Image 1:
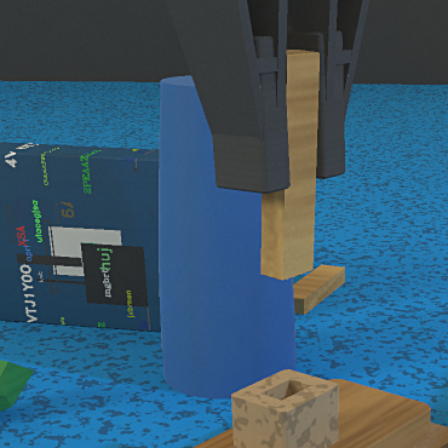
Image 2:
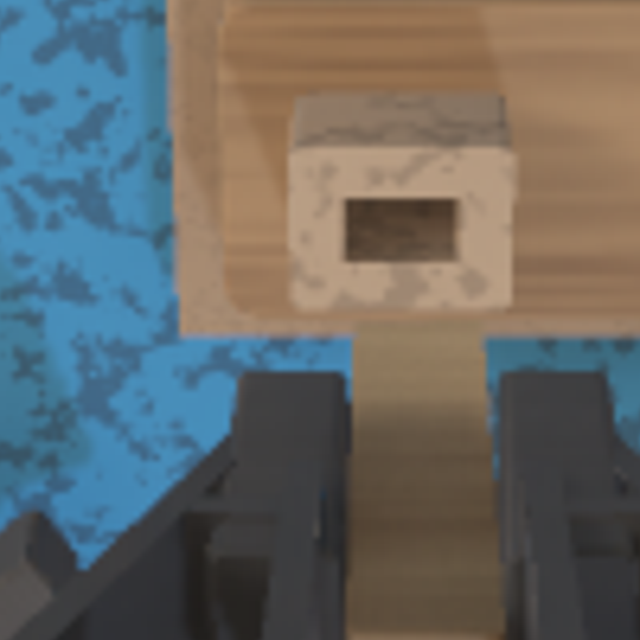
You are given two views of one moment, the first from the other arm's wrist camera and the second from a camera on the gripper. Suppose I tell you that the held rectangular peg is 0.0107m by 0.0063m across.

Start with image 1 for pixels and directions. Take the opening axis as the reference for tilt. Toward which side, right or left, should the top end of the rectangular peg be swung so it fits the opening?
left
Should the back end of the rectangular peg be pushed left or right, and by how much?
Left, 2°
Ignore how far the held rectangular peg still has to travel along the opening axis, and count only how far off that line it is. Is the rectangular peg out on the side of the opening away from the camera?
Yes
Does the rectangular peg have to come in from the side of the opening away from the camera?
Yes
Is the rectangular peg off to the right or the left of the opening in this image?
The right
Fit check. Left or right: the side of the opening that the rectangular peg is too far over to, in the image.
Right
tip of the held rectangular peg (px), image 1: (287, 272)
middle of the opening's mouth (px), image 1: (285, 389)
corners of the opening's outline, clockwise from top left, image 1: (260, 393), (289, 379), (311, 385), (281, 400)
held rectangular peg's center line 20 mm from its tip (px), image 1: (289, 183)
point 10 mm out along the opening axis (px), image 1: (285, 349)
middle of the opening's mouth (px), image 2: (401, 229)
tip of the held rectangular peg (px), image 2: (418, 354)
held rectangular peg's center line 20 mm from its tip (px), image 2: (421, 474)
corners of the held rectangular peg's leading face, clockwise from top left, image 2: (354, 320), (482, 320), (481, 387), (354, 387)
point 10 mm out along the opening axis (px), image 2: (400, 271)
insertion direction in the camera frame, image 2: [-0.01, -0.36, 0.93]
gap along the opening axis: 2.8 cm
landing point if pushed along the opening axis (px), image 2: (417, 227)
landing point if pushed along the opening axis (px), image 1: (289, 387)
